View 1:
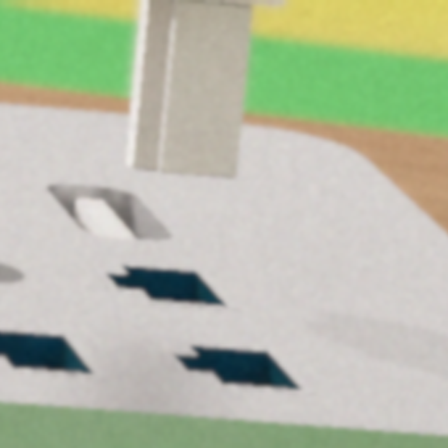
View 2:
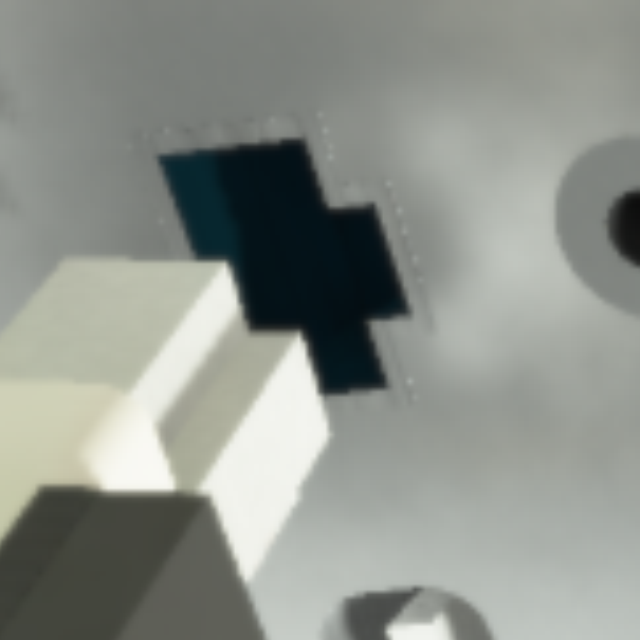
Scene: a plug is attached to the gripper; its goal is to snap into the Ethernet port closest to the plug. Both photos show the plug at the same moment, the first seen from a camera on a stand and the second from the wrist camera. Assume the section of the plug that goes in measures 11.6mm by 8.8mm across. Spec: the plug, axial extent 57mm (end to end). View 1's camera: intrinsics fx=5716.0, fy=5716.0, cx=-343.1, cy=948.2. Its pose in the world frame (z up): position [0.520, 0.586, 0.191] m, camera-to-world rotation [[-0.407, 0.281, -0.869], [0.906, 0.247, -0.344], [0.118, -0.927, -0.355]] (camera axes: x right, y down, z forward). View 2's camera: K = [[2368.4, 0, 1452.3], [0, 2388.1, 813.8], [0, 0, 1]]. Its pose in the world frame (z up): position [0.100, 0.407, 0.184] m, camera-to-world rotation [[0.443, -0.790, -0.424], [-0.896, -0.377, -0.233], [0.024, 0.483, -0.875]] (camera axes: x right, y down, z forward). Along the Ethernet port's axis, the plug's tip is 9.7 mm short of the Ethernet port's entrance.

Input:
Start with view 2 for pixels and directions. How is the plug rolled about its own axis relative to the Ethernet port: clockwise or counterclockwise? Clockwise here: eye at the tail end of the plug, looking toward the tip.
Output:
Clockwise
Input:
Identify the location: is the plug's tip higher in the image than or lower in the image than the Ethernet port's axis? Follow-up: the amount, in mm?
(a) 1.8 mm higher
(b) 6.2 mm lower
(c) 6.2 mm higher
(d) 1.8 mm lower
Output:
d
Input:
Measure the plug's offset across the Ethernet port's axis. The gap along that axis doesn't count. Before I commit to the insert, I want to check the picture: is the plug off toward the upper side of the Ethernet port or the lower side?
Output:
It's off toward the lower side in the picture.
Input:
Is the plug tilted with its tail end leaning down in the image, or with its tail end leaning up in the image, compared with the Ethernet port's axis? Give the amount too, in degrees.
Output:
Down, 11 degrees
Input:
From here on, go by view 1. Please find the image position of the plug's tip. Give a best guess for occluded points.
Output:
(191,173)
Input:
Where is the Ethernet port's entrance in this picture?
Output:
(173,286)
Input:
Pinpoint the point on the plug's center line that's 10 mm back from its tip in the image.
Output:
(202,58)
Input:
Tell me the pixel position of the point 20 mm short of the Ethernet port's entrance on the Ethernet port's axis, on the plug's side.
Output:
(208,62)
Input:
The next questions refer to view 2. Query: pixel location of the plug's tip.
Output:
(188,379)
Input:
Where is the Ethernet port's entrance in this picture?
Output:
(276,274)
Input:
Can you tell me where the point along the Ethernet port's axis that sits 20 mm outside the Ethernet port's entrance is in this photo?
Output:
(70,418)
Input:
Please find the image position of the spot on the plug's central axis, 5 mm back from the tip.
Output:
(146,439)
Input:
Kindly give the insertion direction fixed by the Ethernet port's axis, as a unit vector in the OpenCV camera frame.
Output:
[-0.02, -0.48, 0.88]
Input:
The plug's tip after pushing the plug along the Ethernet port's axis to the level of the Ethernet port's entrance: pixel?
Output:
(278,312)
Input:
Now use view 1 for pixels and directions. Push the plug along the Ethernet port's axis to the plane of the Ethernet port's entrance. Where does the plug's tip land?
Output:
(174,281)
